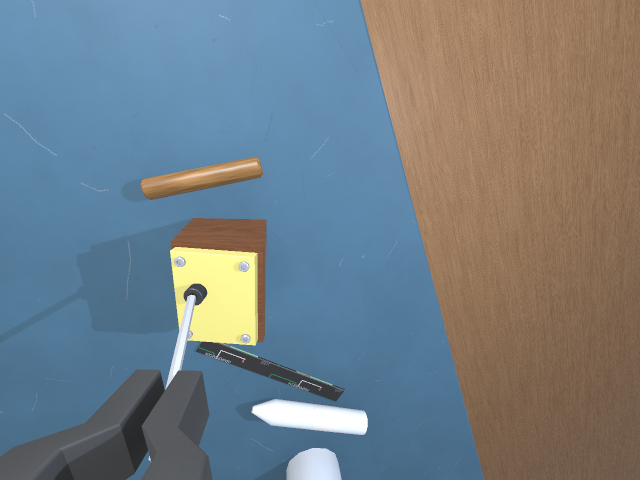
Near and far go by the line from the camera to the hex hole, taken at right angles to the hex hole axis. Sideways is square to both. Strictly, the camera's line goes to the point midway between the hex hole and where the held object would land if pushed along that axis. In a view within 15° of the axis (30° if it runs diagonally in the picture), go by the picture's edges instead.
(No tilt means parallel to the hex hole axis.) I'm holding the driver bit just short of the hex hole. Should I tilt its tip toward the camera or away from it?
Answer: Away from the camera.

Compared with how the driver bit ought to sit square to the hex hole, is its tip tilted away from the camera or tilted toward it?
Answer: Toward it

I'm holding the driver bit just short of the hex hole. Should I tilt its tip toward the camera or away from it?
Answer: Away from the camera.

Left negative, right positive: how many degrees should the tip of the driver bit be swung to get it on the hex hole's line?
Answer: 22°

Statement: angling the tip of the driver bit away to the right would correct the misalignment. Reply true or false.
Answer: true

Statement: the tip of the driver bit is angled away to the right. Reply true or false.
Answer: false
